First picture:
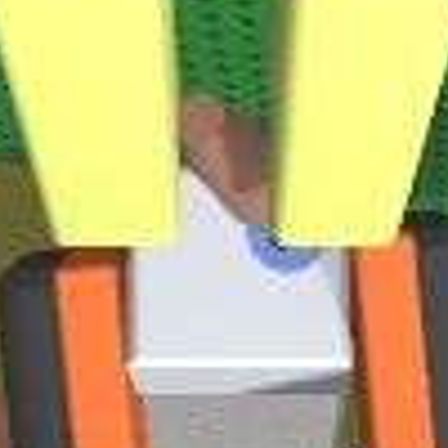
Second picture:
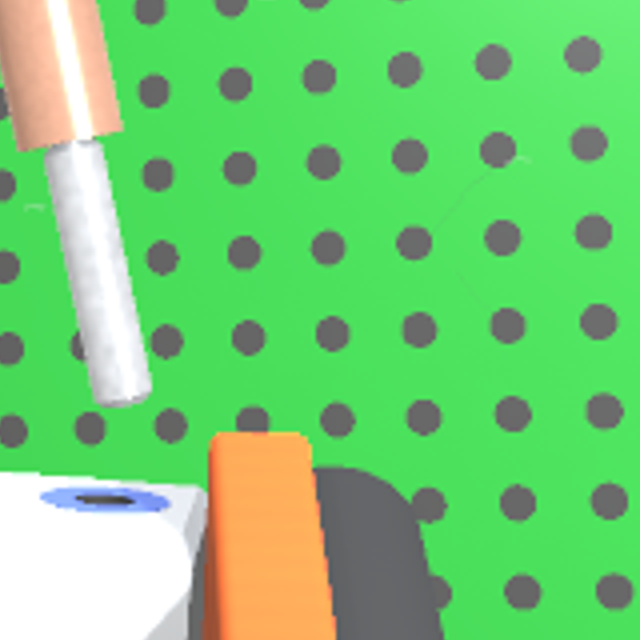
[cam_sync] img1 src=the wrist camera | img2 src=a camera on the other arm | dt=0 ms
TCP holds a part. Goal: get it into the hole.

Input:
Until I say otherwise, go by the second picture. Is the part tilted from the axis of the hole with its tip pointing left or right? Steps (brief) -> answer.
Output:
Tip at (125, 404)
20 mm back along its center line: (64, 112)
If it were straight, that would be at (141, 106)
The difference has a component of 76.4 px left
At about 15.0 px/mm, that's 76.4 / 15.0 = 5.1 mm
Its rear end leans asin(5.1 / 20) = 15° that way, so its tip points right
Answer: Right
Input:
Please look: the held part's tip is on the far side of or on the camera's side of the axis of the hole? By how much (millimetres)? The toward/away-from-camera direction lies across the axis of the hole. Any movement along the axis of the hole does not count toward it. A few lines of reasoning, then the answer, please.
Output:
The second picture: tip at (125, 404), hole at (104, 500)
The first picture: tip at (301, 239), hole at (287, 233)
Let g be the gap along the axis, d the offset away from the second picture's camera, and s the offset to the right in the second picture
s ≈ 1.0 mm
In the second picture it looks 6.5 mm out along the axis: 0.98 g + 0.2 d = 6.5
In the first picture it looks -0.4 mm out along the axis: 0.25 g + 0.94 d + 0.24 s = -0.4
Solving: g = 7.2 mm, d = -2.6 mm
Answer: Camera's side, 2.6 mm
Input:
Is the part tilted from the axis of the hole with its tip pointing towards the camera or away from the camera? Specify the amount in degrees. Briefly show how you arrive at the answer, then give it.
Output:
If it were straight, the part would be seen about 81° from end-on
It's seen about 83° from end-on
Its rear end leans 83 - 81 = 2° away from the camera, so its tip points towards the camera
Answer: Towards, 2 degrees
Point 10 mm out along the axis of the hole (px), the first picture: (290, 209)
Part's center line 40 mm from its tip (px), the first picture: (202, 124)
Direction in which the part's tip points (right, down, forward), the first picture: [0.26, 0.31, 0.92]
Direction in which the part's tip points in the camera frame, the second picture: [0.20, 0.98, 0.04]
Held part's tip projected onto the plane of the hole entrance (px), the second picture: (119, 509)
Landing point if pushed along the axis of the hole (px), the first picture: (298, 255)
